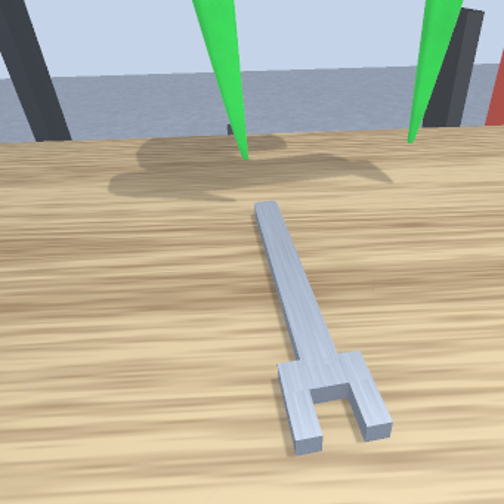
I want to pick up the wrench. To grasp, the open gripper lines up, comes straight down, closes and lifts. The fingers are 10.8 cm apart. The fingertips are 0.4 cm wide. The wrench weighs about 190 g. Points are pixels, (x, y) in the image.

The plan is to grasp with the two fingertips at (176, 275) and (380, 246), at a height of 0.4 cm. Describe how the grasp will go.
It's held firmly, and lifts cleanly.
